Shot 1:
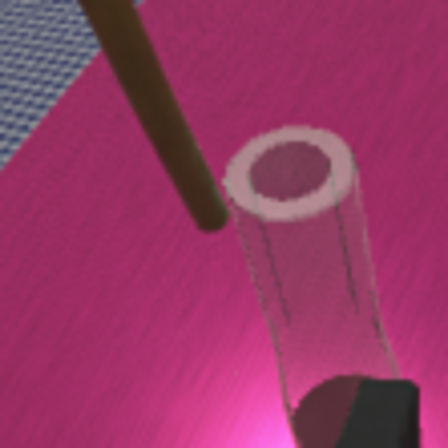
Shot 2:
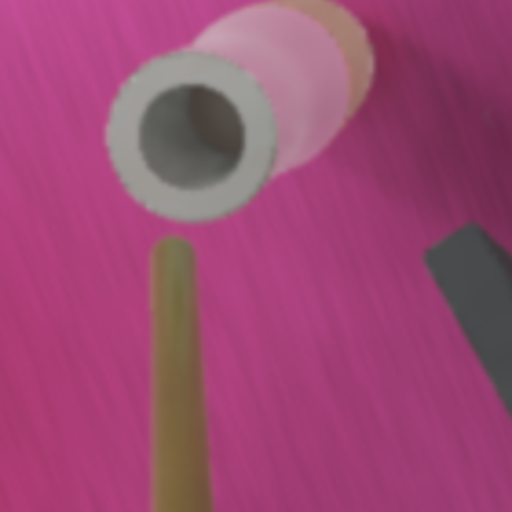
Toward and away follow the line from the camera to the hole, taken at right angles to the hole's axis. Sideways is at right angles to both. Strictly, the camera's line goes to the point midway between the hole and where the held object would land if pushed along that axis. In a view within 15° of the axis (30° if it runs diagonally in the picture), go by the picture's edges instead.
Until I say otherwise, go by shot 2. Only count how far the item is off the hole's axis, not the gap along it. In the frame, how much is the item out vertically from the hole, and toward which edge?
11.9 mm, toward the bottom edge
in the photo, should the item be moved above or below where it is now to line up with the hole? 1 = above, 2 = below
1
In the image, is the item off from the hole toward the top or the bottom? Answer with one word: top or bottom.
bottom
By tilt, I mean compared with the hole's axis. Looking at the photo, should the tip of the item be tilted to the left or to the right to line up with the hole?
To the right.
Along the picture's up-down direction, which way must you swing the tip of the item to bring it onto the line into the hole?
Downward
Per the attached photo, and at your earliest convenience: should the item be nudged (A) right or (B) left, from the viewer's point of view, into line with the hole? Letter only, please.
A
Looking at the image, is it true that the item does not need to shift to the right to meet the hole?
No
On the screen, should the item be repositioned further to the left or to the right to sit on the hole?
It should be repositioned further to the right.
